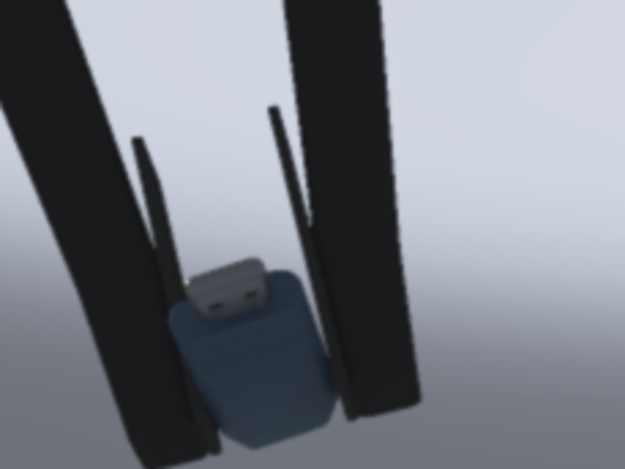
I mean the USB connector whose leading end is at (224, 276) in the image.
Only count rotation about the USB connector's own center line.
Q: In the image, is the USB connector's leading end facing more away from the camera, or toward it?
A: toward

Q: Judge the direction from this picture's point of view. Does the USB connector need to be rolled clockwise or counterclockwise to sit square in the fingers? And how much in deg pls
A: clockwise, 5°

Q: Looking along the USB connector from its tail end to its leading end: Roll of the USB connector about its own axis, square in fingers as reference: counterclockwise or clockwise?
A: clockwise

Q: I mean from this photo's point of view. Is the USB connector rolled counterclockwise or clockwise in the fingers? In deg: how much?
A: counterclockwise, 5°
